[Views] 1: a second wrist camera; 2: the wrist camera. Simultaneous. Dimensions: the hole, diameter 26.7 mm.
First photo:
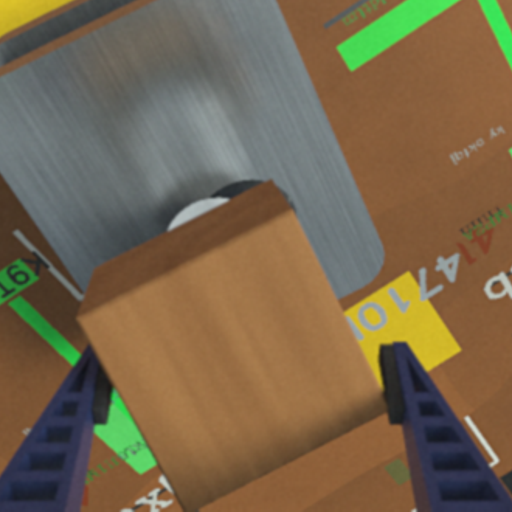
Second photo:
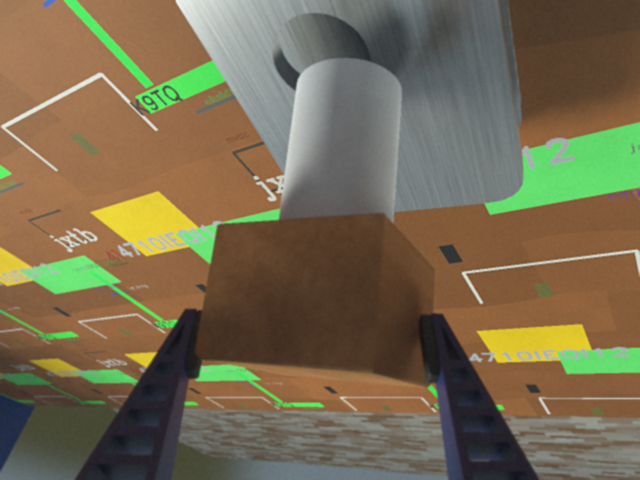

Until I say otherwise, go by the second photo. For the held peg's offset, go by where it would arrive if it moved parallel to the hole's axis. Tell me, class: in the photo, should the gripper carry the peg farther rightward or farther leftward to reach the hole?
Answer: It should carry it farther leftward.
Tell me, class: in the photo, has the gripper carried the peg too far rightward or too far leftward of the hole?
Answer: It has carried it too far rightward.
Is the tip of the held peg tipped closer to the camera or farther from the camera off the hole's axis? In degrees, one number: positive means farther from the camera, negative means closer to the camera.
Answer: -16
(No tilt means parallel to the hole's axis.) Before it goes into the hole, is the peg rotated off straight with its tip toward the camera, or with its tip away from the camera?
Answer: It's rotated with its tip toward the camera.
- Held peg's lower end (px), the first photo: [217, 250]
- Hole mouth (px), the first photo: [246, 225]
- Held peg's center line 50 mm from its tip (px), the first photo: [230, 323]
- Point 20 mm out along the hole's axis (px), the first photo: [262, 268]
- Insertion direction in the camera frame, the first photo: [-0.19, -0.42, 0.89]
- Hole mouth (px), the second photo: [320, 60]
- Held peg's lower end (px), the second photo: [348, 91]
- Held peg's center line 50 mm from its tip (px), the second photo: [329, 285]
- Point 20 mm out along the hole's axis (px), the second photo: [304, 109]
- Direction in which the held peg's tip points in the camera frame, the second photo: [0.10, -0.95, 0.30]
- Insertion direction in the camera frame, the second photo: [0.20, -0.80, 0.57]
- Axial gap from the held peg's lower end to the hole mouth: 10.7 mm
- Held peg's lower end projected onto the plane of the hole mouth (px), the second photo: [355, 66]
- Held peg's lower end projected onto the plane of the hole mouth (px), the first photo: [210, 228]
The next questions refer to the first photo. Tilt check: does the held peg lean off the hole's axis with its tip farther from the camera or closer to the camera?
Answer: Farther
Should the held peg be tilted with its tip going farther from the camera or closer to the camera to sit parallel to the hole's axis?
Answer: Closer
